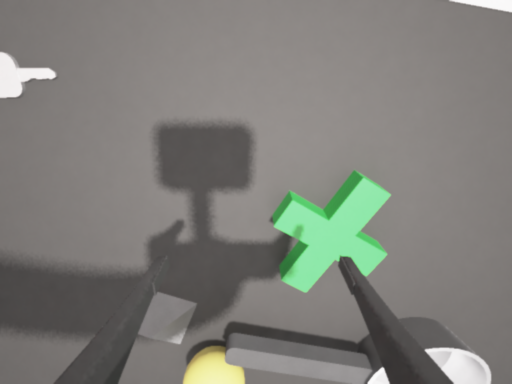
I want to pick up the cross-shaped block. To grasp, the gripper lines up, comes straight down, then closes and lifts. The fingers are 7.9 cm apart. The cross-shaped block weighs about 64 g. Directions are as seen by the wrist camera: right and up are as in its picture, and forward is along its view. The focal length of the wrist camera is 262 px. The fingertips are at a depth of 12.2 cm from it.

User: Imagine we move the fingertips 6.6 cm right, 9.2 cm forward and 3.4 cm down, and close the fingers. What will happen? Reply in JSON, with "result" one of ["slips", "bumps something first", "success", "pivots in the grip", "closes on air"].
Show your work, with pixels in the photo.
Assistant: Open fingertips: (287, 272) and (384, 272)
Their height above the table: 1.2 cm
Way in: a finger hits the cross-shaped block at (288, 280).
Answer: {"result": "bumps something first"}

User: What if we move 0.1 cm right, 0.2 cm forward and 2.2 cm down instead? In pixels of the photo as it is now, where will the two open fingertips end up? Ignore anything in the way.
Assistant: (172, 305) and (339, 304)

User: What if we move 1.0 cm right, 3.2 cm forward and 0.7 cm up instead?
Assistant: (204, 234) and (338, 234)

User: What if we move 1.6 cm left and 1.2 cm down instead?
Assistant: (133, 287) and (303, 286)

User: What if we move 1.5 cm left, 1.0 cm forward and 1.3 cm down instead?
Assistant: (145, 280) and (302, 280)

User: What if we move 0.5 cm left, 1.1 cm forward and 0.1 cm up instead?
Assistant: (165, 252) and (321, 252)

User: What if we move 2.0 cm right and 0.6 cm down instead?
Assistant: (211, 274) and (380, 273)

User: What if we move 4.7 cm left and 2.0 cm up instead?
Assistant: (67, 216) and (237, 216)
